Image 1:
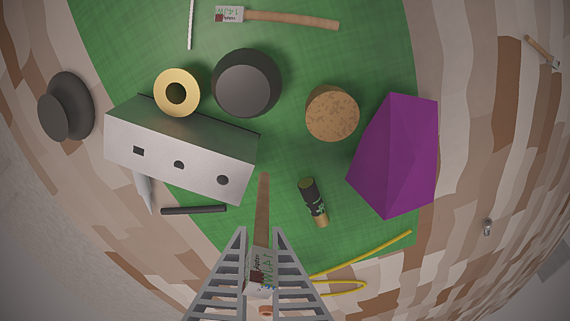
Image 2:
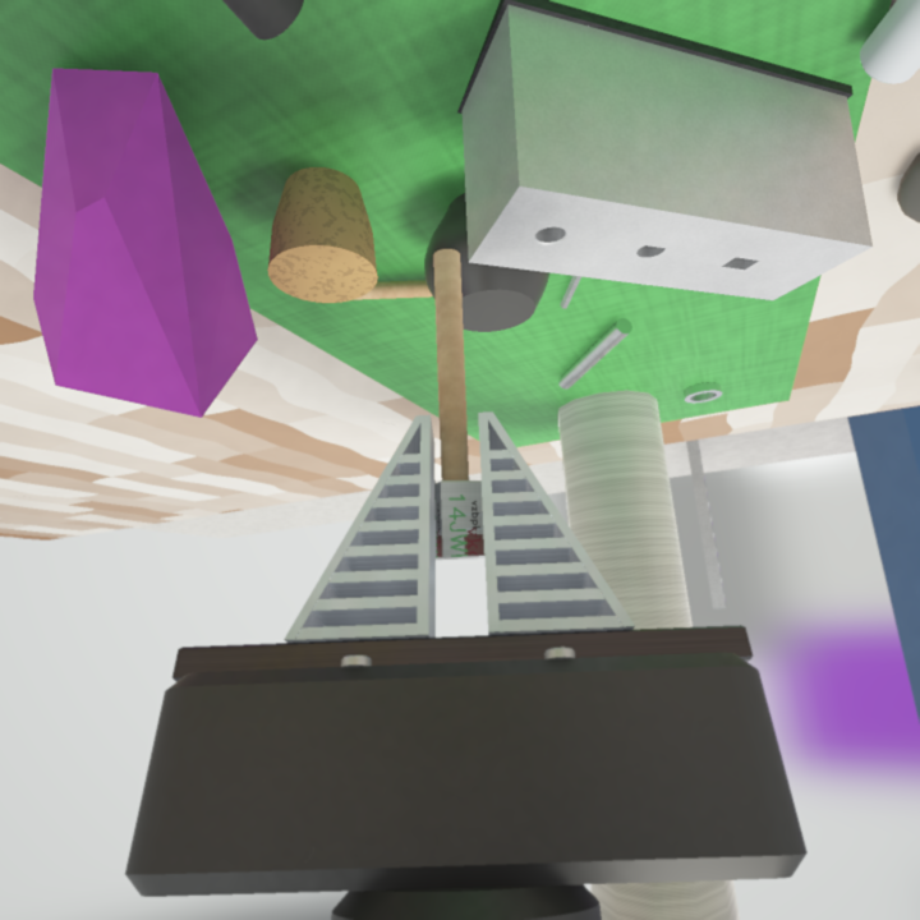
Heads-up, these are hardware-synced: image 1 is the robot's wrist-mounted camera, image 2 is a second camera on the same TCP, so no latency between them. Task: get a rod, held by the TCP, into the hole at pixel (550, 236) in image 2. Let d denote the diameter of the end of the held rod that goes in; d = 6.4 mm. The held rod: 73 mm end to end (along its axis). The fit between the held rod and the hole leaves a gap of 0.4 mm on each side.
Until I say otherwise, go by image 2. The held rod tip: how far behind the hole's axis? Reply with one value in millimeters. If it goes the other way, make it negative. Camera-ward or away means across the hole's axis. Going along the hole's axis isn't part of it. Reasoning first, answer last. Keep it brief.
Image 2: tip at [446, 255], hole at [550, 236]
Image 1: tip at [264, 176], hole at [222, 180]
Let g be the gap along the axis, d the offset away from image 2's camera, and s the offset to the right in image 2
s ≈ -24.9 mm
In image 2 it looks 1.5 mm out along the axis: 0.87 g + 0.49 d + 0.05 s = 1.5
In image 1 it looks -9.4 mm out along the axis: 0.59 g - 0.75 d + 0.31 s = -9.4
Solving: g = 1.3 mm, d = 3.3 mm
=> 3.3
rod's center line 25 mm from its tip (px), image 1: [262, 204]
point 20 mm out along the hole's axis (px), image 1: [216, 201]
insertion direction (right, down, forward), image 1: [-0.04, -0.49, 0.87]
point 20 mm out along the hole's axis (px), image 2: [556, 316]
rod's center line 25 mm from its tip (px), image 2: [450, 353]
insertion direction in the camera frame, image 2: [-0.04, -0.98, 0.18]
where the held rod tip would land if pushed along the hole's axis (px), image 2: [446, 251]
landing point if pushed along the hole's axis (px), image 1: [264, 174]
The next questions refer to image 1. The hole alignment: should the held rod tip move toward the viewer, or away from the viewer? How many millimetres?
9.4 mm away
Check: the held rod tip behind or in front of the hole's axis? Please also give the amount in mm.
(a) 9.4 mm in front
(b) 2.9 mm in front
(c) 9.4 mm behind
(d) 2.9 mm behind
a
